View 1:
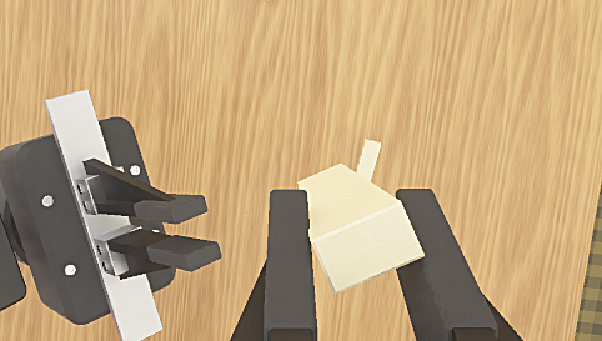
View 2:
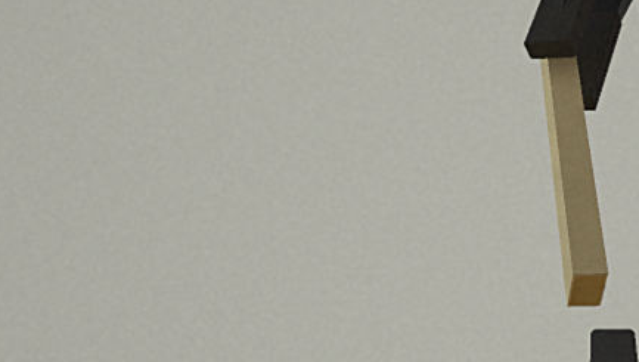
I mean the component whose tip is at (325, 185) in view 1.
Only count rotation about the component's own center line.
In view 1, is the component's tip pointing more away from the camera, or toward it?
Away
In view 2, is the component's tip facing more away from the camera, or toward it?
Toward
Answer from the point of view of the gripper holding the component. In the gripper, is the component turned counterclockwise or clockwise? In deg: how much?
Counterclockwise, 23°
